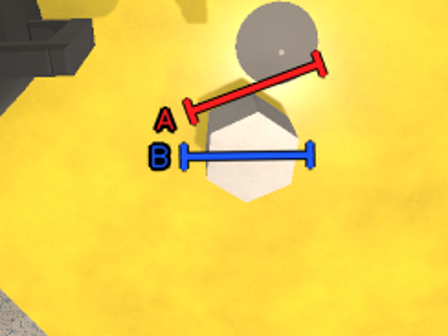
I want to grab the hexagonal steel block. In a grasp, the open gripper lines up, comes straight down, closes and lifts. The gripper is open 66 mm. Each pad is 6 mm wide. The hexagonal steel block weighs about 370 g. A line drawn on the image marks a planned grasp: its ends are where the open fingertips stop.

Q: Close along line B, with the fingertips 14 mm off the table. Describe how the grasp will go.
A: It's held firmly, and lifts cleanly.
